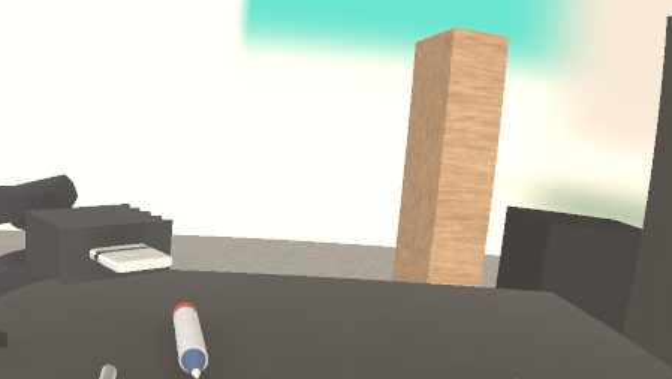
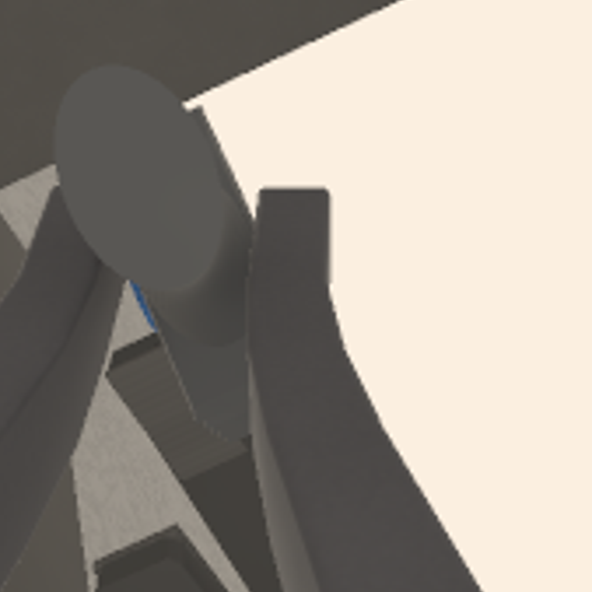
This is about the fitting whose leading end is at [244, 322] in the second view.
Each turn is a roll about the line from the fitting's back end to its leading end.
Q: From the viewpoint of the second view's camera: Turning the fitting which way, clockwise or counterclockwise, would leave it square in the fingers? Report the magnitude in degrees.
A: Clockwise, 24 degrees
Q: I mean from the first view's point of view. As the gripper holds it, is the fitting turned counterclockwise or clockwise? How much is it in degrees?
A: Clockwise, 24 degrees
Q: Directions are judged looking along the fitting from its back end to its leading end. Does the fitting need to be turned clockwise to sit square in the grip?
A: Yes
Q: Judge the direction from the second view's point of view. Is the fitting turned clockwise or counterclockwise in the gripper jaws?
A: Counterclockwise
